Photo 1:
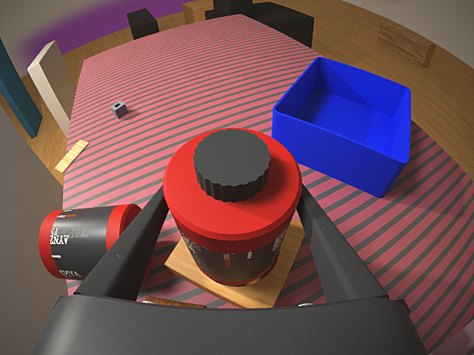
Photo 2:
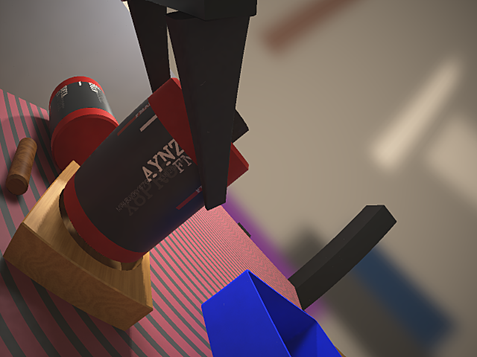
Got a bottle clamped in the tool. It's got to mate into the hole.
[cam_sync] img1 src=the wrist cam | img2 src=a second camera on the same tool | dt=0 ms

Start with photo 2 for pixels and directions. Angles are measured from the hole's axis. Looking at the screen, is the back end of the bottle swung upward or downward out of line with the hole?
downward

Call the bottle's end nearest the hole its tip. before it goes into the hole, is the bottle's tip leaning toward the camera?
no

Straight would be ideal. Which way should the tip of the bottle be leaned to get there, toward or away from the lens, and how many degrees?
Toward the lens, 3°

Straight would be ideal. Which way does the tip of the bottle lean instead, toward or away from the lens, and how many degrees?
Away from the lens, 3°

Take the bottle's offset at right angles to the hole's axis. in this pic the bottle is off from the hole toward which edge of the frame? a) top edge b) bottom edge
a

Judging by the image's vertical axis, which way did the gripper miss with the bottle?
Up

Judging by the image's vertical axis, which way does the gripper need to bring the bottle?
Down
